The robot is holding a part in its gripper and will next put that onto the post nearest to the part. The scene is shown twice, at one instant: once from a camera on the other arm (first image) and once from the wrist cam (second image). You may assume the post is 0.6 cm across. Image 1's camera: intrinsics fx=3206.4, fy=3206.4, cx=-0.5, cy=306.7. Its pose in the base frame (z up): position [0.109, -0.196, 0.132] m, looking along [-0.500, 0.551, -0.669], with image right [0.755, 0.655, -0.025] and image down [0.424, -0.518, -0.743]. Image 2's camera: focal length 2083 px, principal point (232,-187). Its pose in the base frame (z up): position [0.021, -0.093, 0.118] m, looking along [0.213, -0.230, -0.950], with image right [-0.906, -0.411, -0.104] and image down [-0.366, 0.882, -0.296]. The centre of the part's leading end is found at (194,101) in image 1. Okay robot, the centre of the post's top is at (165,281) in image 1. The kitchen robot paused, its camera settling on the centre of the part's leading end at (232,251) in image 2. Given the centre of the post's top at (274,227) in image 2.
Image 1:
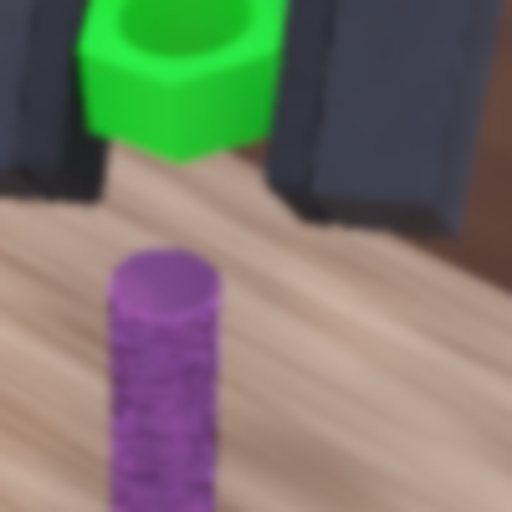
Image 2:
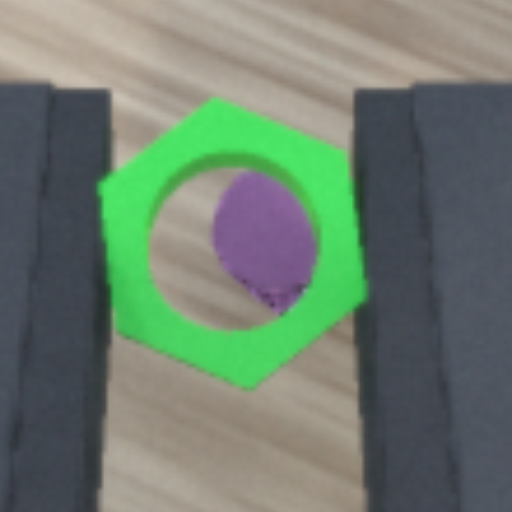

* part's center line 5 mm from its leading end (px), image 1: (185,19)
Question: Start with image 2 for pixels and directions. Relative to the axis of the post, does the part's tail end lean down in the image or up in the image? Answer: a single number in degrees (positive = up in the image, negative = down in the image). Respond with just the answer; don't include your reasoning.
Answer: 0
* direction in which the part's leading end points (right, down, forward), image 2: [0.00, 0.29, 0.96]
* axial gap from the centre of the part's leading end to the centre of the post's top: 10.4 mm
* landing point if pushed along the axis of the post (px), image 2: (256,273)
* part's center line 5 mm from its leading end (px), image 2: (232,240)
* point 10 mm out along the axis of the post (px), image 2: (254,201)
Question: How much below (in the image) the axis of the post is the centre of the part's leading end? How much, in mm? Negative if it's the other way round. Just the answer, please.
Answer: +2.1
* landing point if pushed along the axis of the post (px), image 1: (190,258)
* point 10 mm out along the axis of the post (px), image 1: (167,130)
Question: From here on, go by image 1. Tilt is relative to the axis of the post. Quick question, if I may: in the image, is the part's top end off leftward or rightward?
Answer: It is off 6° leftward.
